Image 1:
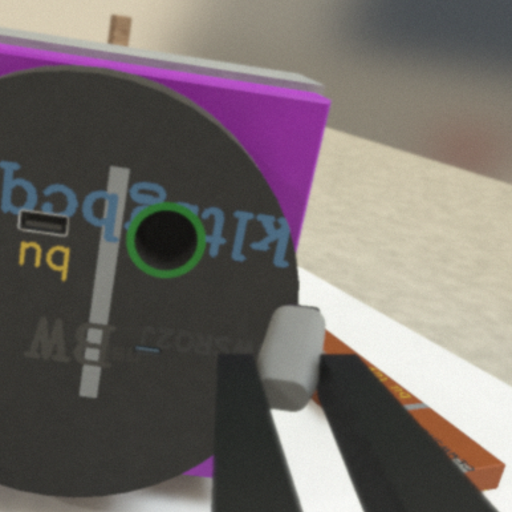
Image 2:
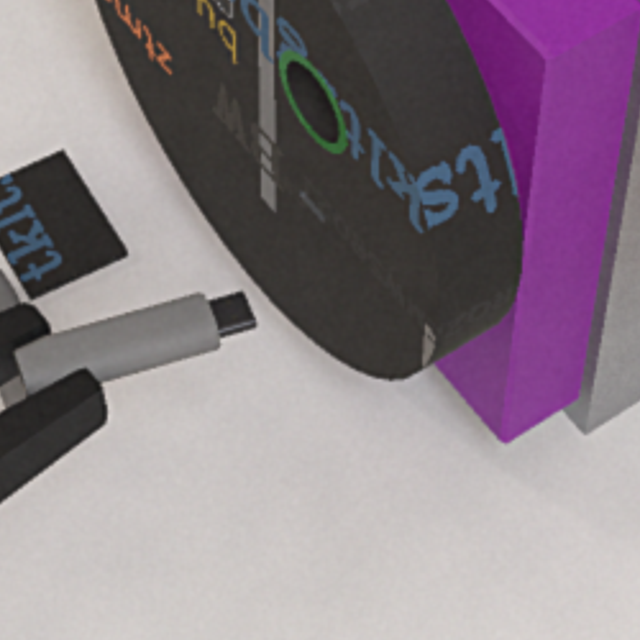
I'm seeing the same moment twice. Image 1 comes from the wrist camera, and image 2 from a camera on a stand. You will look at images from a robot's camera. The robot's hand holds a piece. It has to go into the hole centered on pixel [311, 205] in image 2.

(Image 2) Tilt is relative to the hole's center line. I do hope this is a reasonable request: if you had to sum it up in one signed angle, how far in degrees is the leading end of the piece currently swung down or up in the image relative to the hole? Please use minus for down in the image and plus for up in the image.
-14°

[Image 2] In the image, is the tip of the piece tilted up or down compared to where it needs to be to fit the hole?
down

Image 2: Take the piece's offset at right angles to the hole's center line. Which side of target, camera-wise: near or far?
Near.

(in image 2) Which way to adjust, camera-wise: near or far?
Far.

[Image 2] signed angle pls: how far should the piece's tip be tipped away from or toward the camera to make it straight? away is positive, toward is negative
+9°

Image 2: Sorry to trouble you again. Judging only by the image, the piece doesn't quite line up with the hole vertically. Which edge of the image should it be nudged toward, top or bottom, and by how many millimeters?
Top, 10.7 mm

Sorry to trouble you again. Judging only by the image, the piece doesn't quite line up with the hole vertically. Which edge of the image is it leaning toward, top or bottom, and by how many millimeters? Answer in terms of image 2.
Bottom, 10.7 mm
